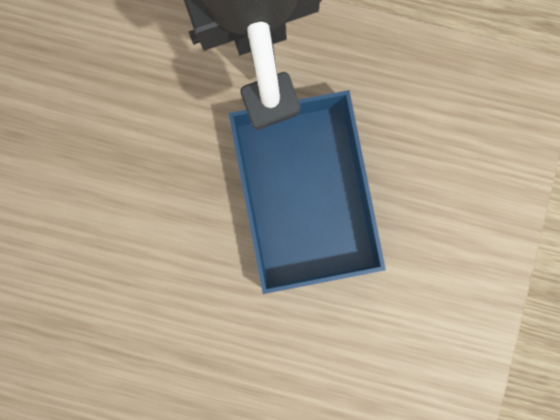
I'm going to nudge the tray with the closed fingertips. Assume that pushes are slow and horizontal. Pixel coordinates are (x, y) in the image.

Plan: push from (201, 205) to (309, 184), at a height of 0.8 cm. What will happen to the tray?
It slides, and turns clockwise by about 10° (seen from above).
